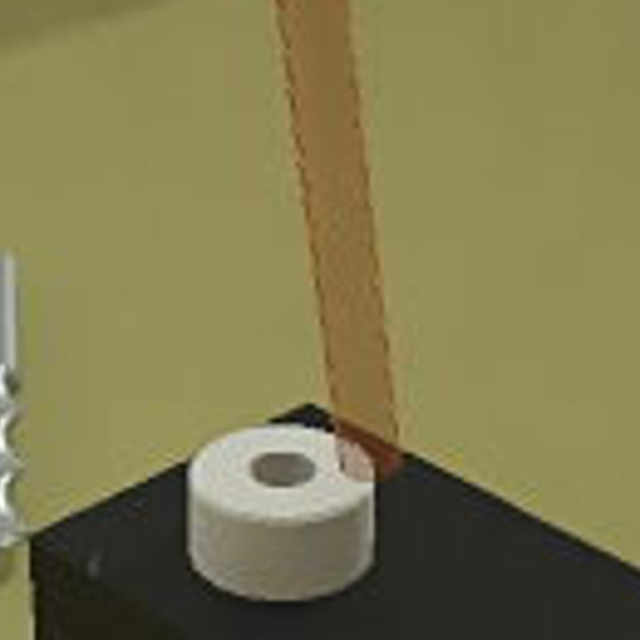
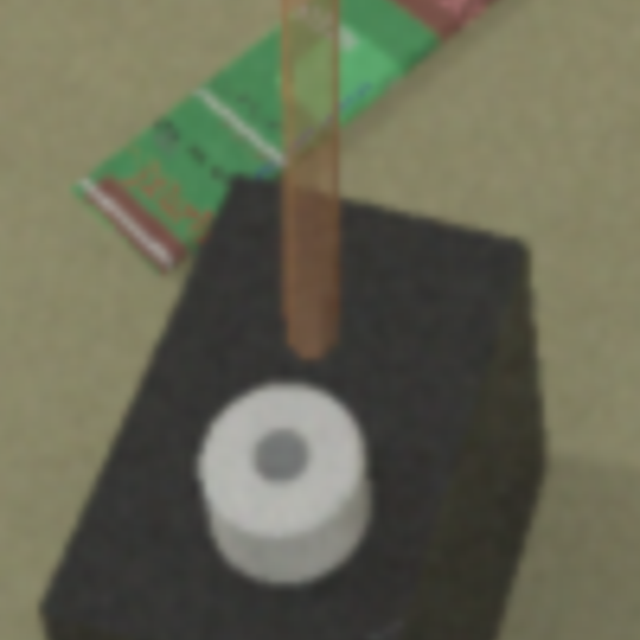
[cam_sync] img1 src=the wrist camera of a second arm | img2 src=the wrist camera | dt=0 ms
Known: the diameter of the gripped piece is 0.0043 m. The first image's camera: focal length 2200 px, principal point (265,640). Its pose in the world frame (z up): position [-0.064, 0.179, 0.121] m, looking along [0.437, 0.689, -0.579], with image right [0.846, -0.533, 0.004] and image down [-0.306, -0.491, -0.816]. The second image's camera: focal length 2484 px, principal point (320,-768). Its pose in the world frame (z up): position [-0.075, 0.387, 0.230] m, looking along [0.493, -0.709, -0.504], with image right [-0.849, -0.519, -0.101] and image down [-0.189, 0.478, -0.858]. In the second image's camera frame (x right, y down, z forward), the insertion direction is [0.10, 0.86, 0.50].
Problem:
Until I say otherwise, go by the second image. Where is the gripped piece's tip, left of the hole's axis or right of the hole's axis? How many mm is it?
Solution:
4.2 mm right
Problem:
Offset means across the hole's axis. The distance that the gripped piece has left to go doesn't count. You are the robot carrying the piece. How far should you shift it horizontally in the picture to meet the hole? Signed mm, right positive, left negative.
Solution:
-4.2 mm
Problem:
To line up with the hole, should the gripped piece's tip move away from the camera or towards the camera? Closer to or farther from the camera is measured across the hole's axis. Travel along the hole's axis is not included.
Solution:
towards
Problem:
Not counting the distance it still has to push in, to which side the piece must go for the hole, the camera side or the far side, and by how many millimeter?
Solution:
To the camera side, 7.5 mm.
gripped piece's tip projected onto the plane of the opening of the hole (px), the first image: (368,516)
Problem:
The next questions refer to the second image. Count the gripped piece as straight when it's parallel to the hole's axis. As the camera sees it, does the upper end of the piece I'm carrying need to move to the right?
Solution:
No
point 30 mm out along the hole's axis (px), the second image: (238,216)
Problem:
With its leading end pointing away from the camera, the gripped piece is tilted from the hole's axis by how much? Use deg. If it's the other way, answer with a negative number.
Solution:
7
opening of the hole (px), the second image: (281,455)
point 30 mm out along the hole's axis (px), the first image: (286,61)
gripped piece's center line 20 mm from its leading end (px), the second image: (311,198)
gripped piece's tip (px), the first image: (370,464)
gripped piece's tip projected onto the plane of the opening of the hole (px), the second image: (317,365)
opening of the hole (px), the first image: (282,469)
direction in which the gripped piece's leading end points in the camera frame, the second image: [0.00, 0.80, 0.59]
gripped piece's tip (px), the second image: (312,334)
